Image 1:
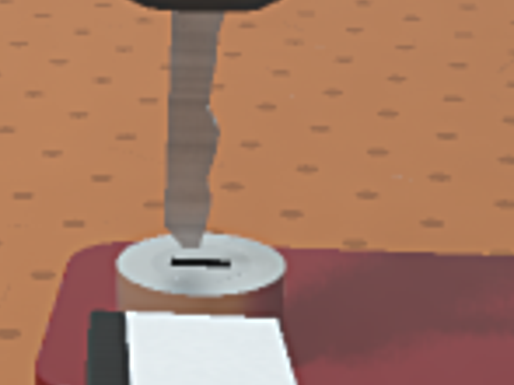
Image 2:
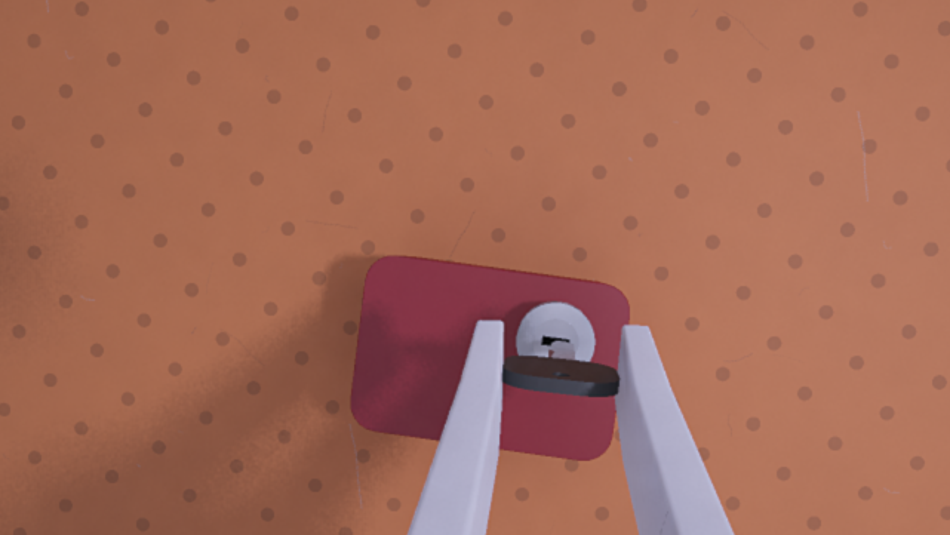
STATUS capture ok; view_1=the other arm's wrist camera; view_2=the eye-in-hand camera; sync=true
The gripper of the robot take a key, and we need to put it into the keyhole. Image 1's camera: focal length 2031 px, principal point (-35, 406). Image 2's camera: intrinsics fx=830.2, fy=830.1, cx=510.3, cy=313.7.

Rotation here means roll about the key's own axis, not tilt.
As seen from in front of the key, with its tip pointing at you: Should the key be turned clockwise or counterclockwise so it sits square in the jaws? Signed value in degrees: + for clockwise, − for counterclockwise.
4.0

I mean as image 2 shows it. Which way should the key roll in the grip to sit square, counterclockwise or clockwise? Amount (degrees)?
Counterclockwise, 4.0°
